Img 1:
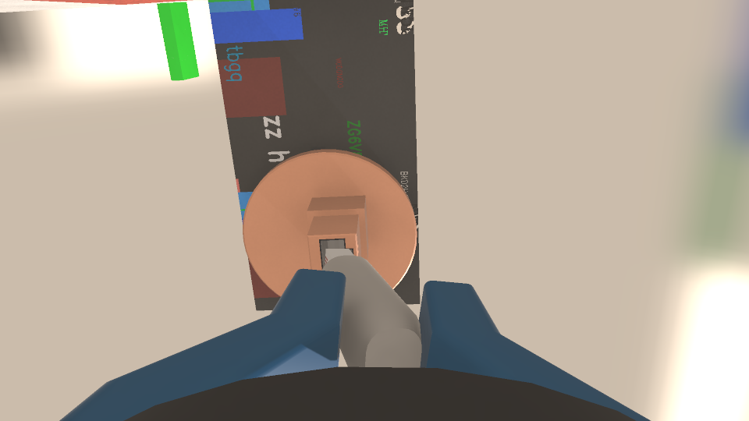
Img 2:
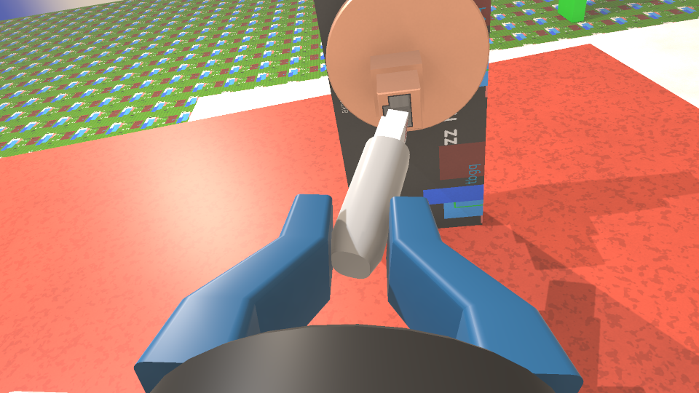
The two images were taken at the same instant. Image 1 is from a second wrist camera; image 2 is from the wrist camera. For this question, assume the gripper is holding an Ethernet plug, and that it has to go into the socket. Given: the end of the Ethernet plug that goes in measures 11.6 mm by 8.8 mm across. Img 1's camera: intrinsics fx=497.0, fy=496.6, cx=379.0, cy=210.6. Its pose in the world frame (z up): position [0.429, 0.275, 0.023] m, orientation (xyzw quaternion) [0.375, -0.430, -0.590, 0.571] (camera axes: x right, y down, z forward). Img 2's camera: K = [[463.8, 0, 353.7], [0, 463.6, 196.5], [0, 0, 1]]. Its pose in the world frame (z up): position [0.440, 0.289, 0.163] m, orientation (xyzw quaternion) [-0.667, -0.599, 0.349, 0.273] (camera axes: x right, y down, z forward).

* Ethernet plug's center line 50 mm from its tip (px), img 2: (357, 244)
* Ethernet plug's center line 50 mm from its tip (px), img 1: (383, 343)
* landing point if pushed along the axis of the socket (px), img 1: (338, 256)
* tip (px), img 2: (397, 124)

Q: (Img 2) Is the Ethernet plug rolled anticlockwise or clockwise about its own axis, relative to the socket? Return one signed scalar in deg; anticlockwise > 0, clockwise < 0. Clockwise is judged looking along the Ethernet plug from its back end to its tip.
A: -9

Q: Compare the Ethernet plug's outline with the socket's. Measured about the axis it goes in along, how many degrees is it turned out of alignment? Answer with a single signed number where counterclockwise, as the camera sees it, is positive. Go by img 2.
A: -9 degrees
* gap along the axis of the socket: 7.5 mm

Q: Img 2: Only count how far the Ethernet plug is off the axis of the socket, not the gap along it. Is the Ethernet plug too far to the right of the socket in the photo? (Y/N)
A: N

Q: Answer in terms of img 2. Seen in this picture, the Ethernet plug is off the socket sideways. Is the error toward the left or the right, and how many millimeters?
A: Toward the left, 1.3 mm
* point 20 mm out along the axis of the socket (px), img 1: (327, 292)
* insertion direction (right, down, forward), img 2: [0.03, -0.62, 0.79]
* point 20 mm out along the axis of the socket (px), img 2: (403, 142)
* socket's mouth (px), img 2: (400, 111)

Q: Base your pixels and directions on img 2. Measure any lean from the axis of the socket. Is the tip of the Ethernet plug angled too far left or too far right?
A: Too far right
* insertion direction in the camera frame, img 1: [0.00, -0.35, 0.94]
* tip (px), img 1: (336, 268)

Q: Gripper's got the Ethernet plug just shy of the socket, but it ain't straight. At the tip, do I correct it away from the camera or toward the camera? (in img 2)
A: Away
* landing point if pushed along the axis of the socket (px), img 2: (396, 113)
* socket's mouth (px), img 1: (333, 258)
